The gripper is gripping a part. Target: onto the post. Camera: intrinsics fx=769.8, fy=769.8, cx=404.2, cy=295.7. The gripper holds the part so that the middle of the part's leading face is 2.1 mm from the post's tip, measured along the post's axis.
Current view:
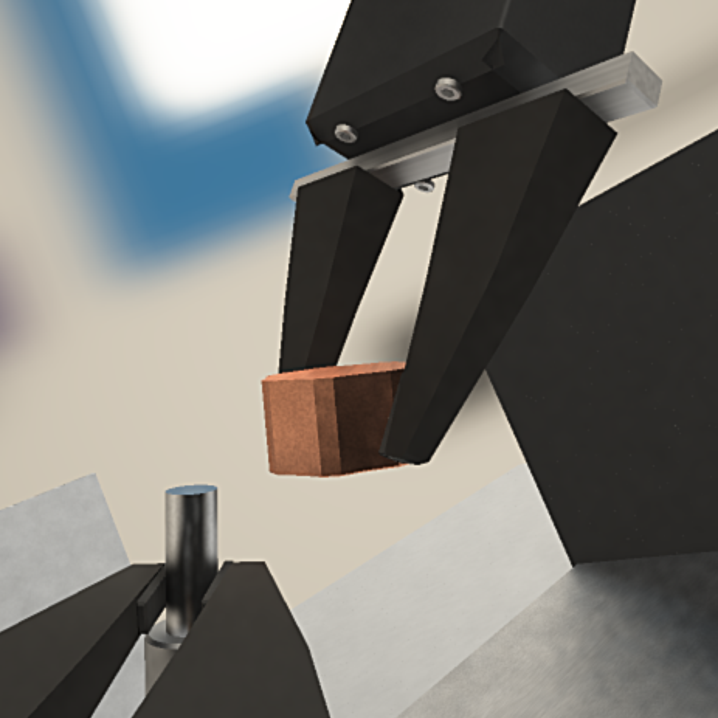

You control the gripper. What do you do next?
Tilt the part's rear end 4° right, pivoting on its leading end. Move the part 27 mm left and 10 mm to the near side. Then guide it straight on.
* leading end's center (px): (349, 459)
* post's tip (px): (191, 489)
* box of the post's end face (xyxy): [165, 484, 217, 494]
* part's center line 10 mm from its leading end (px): (344, 405)
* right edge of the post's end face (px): (217, 488)
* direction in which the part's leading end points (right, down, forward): [0.09, 1.00, -0.02]
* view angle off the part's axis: 80°
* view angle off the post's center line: 80°
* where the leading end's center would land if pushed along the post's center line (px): (350, 470)
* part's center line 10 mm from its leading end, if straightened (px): (348, 404)
